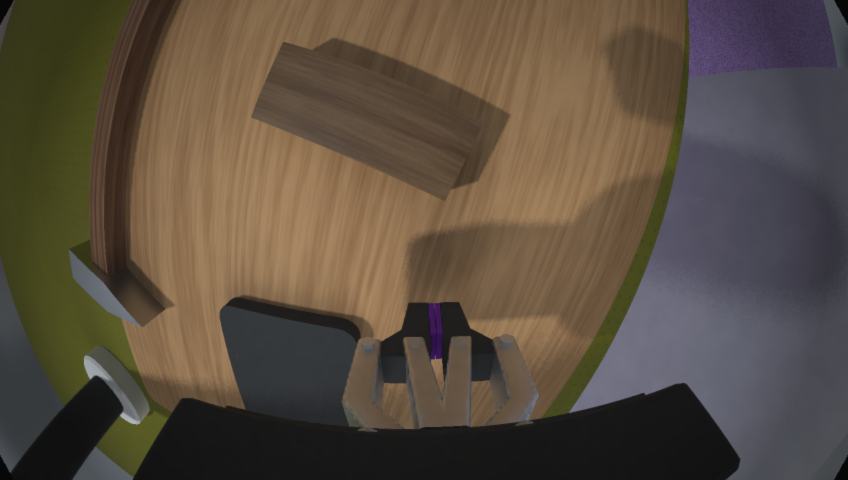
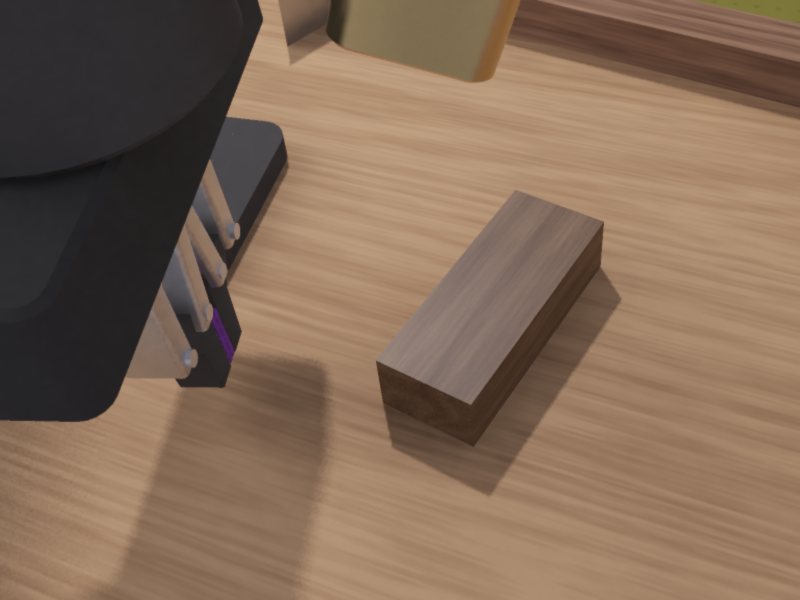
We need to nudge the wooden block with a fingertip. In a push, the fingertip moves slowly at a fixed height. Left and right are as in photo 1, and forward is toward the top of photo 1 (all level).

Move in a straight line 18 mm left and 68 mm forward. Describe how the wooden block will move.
It slides, and turns counterclockwise by about 25° (seen from above).

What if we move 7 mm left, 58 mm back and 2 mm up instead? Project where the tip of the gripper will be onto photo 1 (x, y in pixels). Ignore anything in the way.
(417, 410)

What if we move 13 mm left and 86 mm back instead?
(407, 436)

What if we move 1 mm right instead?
(435, 315)

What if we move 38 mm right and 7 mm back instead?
(519, 325)
